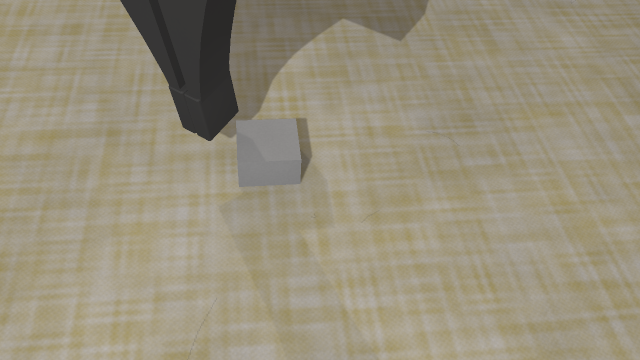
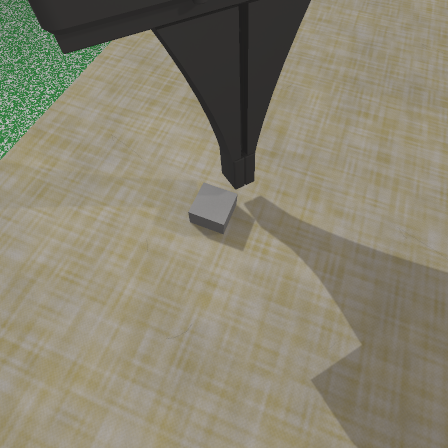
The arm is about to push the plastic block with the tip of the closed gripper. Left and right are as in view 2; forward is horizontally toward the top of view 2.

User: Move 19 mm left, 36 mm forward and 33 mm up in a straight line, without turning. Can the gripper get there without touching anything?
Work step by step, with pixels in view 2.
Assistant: Path of the gripper's tip: [237, 176] to [207, 93]
Height above the table: 17 mm to 50 mm
Nothing is in the way.
Answer: Yes.
